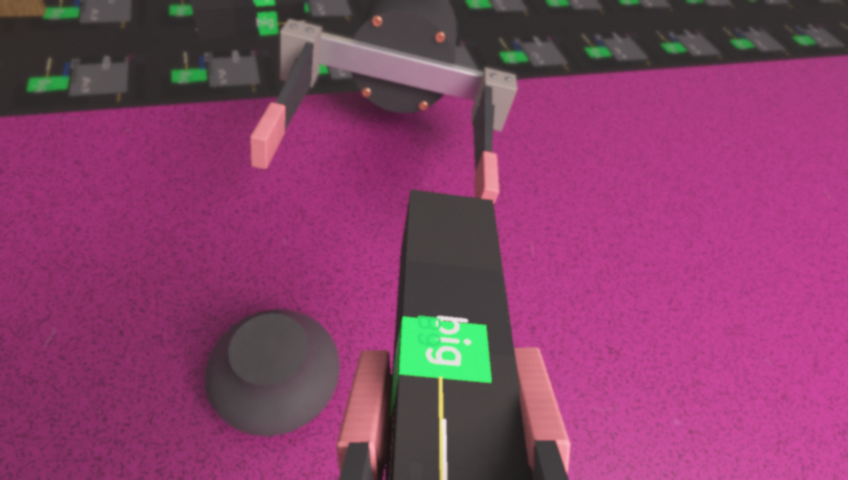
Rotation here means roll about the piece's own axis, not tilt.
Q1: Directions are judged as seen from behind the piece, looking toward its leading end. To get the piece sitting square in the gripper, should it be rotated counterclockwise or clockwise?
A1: counterclockwise
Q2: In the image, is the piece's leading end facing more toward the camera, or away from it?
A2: away
